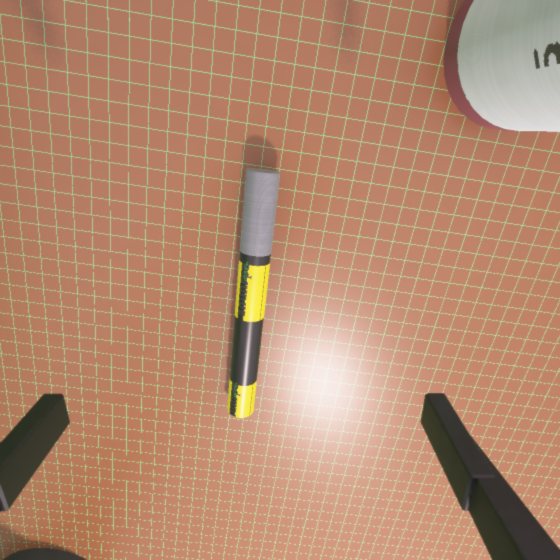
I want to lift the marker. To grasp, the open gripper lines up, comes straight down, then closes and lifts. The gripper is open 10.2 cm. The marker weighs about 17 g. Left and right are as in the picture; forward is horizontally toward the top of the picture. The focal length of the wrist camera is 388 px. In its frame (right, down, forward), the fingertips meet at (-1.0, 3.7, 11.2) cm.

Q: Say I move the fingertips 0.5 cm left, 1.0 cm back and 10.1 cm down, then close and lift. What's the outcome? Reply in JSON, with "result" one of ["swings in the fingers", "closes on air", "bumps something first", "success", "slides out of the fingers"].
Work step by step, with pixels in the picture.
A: Open fingertips: (157, 297) and (345, 297)
Their height above the table: 0.6 cm
Way in: clear.
The fingers overlap it by 1.0 cm from their tips.
Width at the pads: 1.6 cm
Once gripped, the pads press on it about 5° from head-on.
Weight: about 17 g
Center of mass: (250, 303), 0.3 cm horizontally from the middle of where it's gripped
The pads can hold that.
Answer: {"result": "success"}
